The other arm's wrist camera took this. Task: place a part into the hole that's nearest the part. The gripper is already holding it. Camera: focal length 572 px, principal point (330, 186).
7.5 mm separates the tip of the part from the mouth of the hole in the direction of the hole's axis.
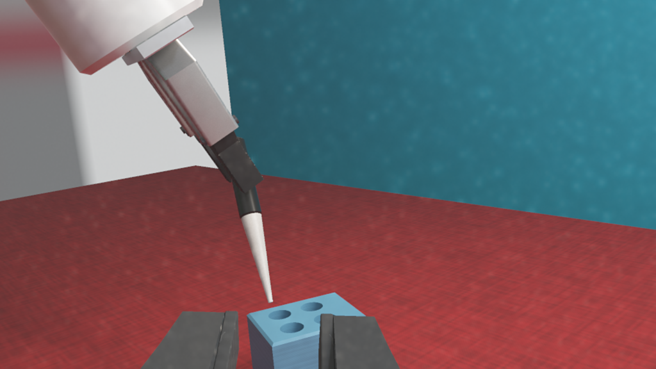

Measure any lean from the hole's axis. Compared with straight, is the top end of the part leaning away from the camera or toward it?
Away
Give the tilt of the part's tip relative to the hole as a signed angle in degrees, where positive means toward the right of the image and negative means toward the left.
+7.1°
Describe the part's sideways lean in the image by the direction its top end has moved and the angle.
Left, 7.1°
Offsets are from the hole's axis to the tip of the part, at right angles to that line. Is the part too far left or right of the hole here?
left
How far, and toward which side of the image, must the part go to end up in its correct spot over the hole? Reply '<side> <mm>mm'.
right 3.9mm
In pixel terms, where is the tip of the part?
(270, 302)
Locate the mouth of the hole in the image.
(279, 314)
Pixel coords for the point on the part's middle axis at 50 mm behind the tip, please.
(249, 209)
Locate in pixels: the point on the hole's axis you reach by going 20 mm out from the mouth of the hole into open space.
(275, 276)
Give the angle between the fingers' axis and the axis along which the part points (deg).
43.3°
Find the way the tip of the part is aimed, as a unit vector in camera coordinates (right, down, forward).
[0.26, 0.91, -0.33]
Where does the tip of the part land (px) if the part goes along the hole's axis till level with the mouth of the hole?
(272, 316)
